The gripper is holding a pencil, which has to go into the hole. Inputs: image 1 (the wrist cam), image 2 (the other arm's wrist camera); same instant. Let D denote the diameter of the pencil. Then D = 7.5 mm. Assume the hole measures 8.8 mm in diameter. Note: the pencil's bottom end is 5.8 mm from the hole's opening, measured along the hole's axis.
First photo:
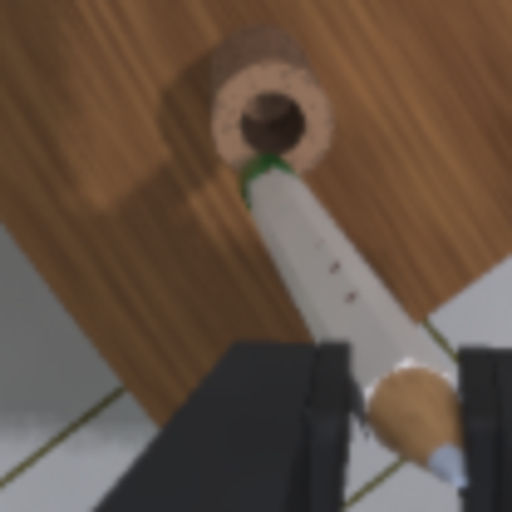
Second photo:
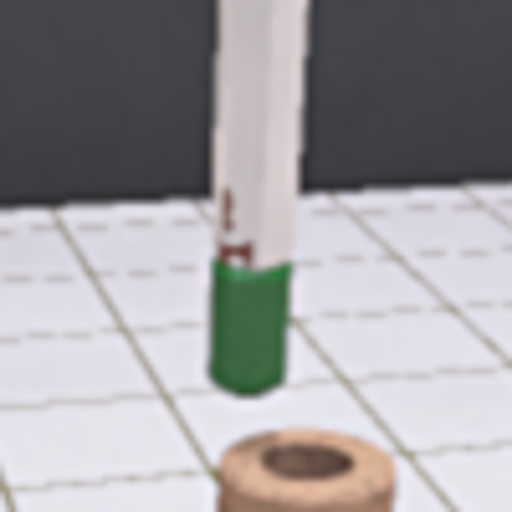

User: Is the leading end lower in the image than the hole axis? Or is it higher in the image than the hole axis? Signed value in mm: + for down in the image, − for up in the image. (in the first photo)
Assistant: 6.7

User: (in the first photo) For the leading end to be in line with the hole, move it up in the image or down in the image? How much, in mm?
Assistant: up, 6.7 mm

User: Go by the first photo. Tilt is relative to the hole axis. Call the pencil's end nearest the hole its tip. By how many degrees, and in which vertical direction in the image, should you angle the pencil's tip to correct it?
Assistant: 2.3° up

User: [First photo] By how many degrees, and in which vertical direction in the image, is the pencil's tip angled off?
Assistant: 2.3° down

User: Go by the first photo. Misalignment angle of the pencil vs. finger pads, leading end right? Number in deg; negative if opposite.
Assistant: -9.7

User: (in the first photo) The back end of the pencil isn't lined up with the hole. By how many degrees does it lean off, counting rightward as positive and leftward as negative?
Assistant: +3.0°

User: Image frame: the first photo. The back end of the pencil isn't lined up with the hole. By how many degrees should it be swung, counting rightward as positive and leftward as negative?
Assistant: -3.0°

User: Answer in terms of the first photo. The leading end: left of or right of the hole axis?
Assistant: left

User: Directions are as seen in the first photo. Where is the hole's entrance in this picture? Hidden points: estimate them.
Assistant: (272,123)

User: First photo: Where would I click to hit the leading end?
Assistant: (266,181)

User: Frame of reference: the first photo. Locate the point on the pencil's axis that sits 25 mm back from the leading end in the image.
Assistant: (284,211)

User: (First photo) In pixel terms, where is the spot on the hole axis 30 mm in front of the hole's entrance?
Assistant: (282,162)

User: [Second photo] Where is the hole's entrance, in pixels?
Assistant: (307,461)

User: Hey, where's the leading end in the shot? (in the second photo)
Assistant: (246,386)

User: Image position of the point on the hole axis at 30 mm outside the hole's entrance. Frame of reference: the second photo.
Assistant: (319,140)

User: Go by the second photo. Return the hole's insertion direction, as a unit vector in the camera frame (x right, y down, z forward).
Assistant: [-0.03, 0.93, 0.36]

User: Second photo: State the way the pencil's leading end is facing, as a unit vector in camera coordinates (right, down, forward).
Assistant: [-0.05, 0.91, 0.41]

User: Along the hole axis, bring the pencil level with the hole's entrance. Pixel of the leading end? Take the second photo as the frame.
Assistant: (244,443)

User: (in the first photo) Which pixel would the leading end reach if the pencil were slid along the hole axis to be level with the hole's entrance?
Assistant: (264,173)
